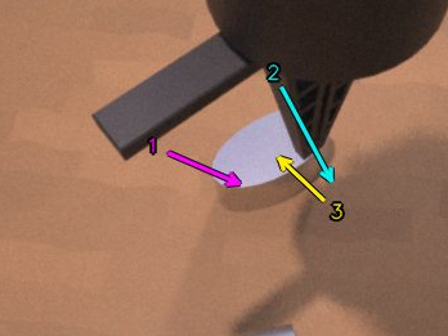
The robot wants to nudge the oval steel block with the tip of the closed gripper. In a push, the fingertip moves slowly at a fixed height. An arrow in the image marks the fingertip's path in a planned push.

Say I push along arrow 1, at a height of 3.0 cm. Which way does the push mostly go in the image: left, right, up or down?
right

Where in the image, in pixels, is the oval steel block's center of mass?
[272, 160]

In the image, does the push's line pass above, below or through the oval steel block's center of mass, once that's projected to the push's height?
Below it

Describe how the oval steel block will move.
It slides, and turns counterclockwise by about 20° (seen from above).
